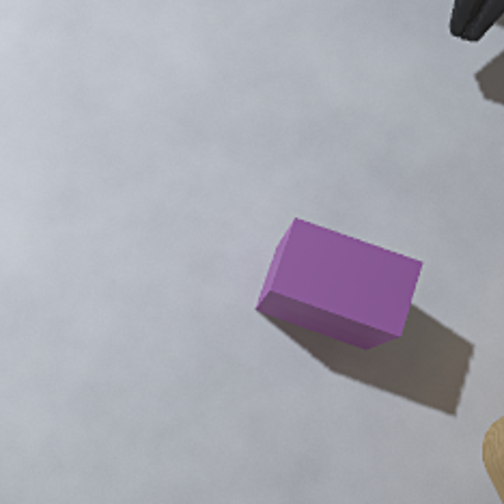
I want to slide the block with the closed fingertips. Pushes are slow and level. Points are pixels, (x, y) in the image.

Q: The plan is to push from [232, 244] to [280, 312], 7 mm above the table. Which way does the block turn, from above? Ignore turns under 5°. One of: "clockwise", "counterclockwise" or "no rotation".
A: counterclockwise
